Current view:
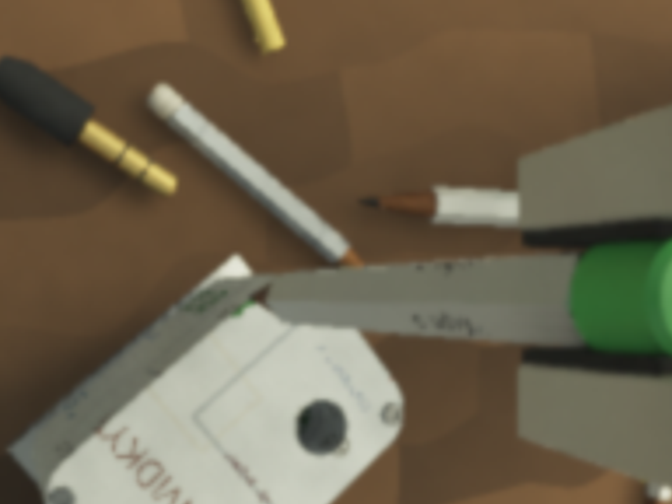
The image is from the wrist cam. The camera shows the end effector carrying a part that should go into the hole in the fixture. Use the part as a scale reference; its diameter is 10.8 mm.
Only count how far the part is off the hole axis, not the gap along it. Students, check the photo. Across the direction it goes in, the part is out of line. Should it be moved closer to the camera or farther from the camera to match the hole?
Farther

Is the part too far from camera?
No

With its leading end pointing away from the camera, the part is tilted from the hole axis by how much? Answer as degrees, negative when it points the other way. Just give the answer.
0
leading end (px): (250, 297)
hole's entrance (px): (322, 428)
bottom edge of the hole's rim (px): (315, 456)
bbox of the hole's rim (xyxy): [295, 399, 348, 456]
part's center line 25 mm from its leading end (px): (293, 297)
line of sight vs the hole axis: 26°
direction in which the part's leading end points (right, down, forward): [-0.53, 0.00, 0.85]
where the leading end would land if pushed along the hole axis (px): (248, 297)
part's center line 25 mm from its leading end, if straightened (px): (293, 299)
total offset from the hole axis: 35.2 mm
